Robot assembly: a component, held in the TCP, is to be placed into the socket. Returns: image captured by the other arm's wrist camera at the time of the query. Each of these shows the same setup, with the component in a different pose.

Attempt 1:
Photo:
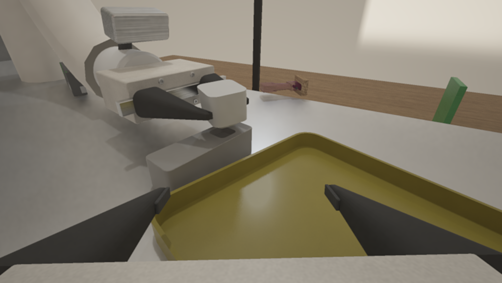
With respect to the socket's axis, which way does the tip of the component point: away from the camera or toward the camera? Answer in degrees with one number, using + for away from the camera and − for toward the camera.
1
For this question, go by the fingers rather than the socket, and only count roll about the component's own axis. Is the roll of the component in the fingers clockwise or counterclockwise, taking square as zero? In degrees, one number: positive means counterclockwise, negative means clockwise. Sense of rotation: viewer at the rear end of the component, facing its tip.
-22
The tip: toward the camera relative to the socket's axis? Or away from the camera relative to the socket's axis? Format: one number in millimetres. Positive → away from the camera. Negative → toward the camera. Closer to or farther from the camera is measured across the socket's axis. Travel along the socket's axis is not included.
1.2
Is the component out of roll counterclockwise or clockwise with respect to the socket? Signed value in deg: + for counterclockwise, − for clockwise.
-22

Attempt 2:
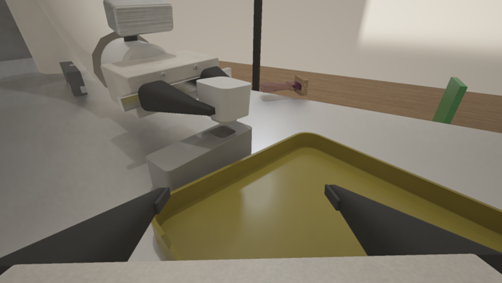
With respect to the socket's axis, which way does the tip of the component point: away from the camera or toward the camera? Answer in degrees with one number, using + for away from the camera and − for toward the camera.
-3
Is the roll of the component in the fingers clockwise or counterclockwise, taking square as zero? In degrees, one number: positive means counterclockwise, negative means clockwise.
0
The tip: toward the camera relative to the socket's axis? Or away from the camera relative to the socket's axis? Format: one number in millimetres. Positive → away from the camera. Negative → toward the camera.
-2.5
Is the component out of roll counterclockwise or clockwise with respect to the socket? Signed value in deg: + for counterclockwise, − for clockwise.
-4

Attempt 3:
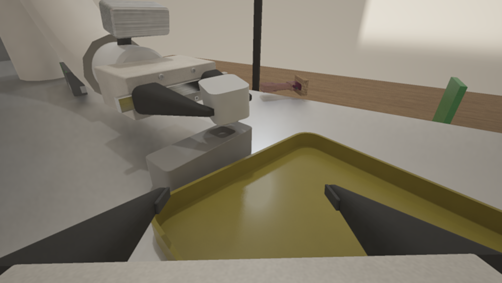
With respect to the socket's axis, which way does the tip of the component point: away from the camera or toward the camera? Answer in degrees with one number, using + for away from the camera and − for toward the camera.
4
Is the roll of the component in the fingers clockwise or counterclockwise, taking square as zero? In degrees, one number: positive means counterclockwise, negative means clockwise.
-24
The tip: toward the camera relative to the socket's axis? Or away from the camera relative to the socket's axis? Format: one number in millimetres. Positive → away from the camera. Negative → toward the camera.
-1.9
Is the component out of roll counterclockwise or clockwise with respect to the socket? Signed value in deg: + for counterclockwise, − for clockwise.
-24

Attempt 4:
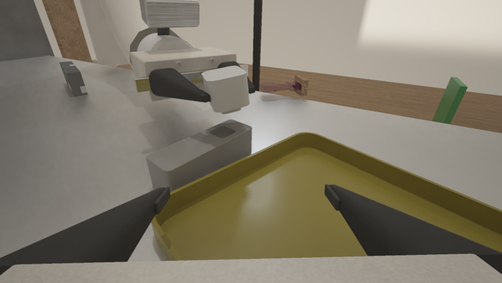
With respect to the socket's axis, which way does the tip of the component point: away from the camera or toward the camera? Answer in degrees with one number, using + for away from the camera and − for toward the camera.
0
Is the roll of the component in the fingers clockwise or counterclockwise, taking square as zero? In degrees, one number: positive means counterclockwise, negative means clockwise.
-17
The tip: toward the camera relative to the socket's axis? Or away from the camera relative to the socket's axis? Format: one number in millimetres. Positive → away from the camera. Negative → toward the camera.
6.3
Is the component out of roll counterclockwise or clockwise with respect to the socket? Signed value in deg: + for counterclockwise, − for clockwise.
-33

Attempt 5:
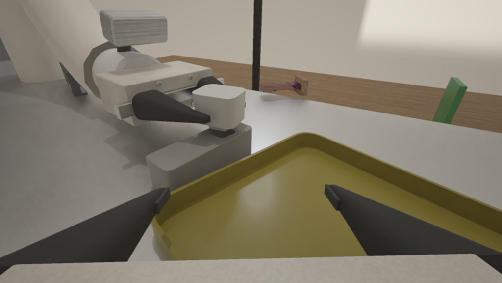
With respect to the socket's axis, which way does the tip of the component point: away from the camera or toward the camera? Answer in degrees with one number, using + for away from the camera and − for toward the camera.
0
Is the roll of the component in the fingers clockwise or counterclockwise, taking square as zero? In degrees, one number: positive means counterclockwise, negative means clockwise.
18
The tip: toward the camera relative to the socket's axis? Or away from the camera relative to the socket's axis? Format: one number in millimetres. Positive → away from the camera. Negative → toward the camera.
2.3
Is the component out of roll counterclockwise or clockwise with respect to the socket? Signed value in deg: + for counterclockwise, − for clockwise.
18

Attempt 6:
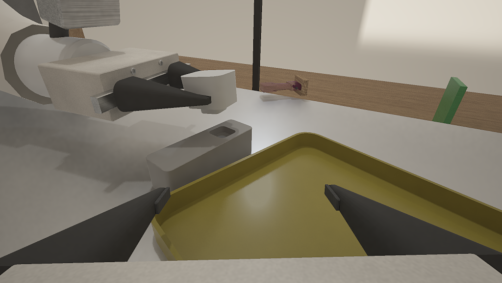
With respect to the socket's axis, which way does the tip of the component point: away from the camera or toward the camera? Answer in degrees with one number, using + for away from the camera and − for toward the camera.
-6
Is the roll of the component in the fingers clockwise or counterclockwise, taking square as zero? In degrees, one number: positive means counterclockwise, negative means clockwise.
-5
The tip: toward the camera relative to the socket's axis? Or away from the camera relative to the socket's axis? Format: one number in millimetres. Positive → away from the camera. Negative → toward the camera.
5.3
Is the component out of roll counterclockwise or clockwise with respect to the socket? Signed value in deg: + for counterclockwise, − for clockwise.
16

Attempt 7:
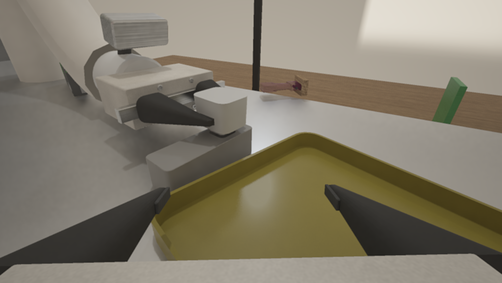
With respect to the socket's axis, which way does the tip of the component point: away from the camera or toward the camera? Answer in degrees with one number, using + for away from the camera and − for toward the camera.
0
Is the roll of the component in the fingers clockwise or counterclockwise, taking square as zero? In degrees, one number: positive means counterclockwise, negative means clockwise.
0
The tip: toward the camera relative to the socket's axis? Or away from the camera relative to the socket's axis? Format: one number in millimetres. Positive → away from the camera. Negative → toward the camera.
0.0
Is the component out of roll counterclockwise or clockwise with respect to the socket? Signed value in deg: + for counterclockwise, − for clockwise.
0

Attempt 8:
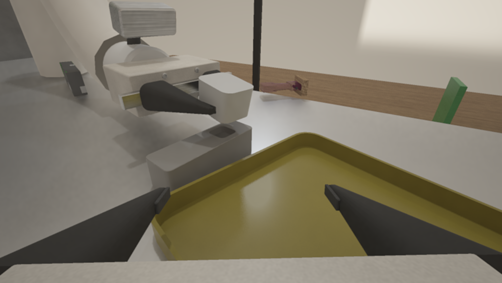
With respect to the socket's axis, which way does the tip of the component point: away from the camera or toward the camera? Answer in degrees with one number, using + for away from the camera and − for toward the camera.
6
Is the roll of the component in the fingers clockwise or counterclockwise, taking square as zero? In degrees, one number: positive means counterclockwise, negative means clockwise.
0
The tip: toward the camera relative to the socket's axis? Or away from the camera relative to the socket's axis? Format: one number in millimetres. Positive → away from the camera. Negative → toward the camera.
1.4
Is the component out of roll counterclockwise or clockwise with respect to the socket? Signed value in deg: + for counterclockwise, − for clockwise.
-4
